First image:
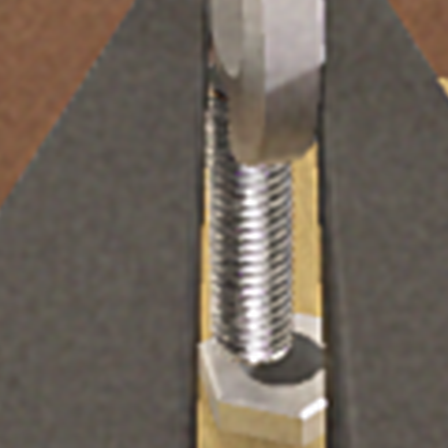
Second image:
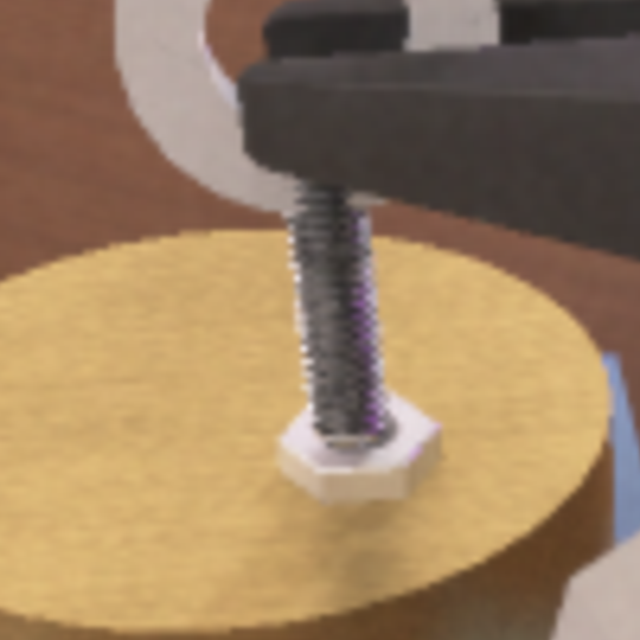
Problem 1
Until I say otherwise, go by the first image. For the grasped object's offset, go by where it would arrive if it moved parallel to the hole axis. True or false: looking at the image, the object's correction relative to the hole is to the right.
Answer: True

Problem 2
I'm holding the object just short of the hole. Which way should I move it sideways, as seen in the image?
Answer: Right.
